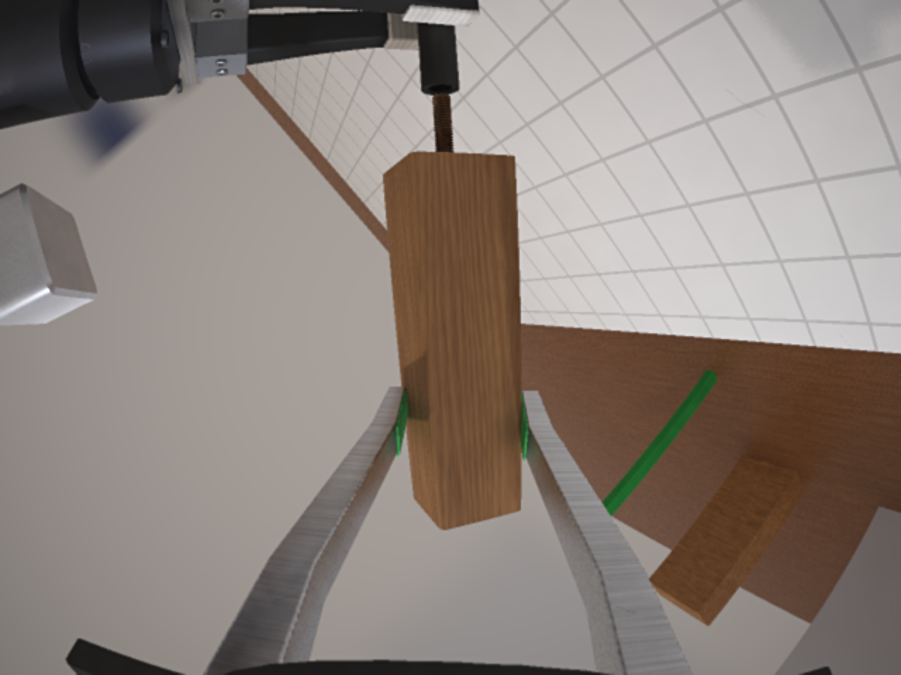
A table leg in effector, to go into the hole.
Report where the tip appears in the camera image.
[441, 96]
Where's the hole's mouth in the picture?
[440, 89]
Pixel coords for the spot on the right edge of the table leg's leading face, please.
[450, 96]
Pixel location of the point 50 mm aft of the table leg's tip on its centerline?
[451, 252]
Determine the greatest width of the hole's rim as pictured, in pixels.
23 px
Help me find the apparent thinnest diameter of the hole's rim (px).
8 px
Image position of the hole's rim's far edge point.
[440, 93]
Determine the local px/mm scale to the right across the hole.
3.2
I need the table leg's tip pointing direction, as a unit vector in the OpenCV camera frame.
[-0.06, -0.99, -0.11]
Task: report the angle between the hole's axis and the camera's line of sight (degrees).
69.3 degrees
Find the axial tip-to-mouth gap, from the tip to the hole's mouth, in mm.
2.5 mm
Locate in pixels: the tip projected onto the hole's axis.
[440, 96]
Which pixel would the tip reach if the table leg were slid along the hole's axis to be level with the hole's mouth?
[440, 89]
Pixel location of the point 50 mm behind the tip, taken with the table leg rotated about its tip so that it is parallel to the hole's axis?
[451, 252]
